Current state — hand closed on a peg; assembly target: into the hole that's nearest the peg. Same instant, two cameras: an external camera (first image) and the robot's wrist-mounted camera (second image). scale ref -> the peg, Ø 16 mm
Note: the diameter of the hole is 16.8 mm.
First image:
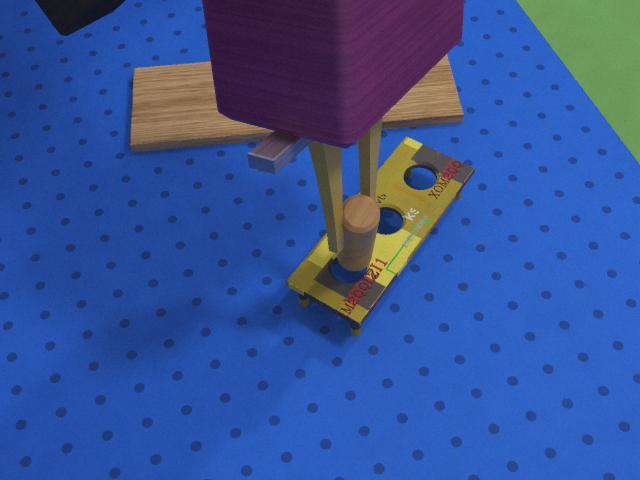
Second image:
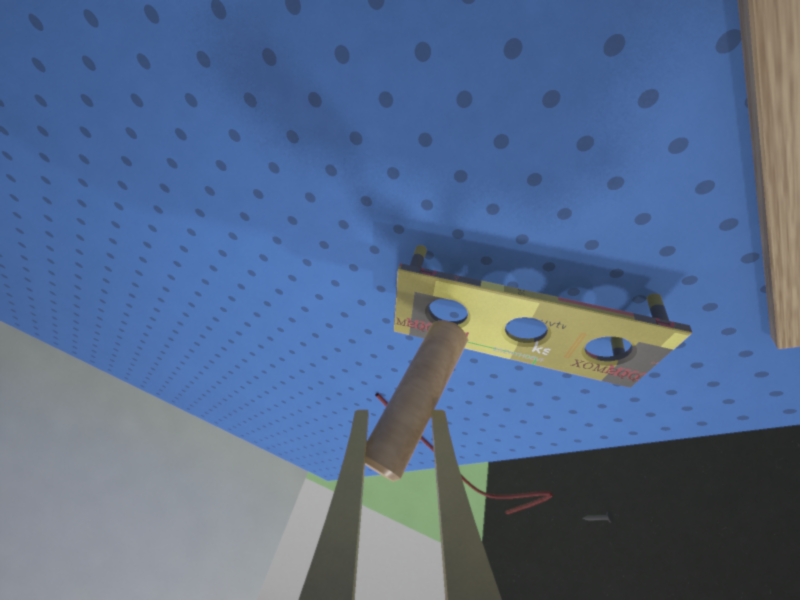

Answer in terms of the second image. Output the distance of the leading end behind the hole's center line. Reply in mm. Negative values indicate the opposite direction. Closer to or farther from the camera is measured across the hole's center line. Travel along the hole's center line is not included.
1

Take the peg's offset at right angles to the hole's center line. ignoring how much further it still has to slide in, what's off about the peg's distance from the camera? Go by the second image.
it's too far

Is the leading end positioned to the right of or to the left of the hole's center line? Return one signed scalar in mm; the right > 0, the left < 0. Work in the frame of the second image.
3

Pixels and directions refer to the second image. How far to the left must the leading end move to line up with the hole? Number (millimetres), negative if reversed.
3

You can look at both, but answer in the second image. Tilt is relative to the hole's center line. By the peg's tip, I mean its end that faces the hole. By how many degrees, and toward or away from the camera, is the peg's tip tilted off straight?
11 degrees, toward the camera.

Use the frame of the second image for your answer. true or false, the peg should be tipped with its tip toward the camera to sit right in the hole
false

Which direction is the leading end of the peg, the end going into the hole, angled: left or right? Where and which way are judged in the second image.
right

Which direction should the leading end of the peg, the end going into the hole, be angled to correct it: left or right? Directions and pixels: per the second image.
left
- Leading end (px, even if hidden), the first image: (354, 255)
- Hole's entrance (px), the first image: (348, 266)
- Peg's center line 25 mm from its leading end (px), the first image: (356, 239)
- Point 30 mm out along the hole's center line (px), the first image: (348, 228)
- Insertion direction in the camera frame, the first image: [0.03, 0.58, 0.81]
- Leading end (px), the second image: (451, 329)
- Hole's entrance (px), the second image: (447, 314)
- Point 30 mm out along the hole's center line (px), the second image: (434, 375)
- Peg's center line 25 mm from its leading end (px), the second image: (424, 381)
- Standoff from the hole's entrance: 6 mm
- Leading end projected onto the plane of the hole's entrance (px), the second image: (453, 318)
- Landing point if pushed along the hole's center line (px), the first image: (354, 263)

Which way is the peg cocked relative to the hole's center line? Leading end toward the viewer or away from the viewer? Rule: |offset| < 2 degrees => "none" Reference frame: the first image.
Away

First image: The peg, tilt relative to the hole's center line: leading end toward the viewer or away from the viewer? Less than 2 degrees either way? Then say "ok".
Away
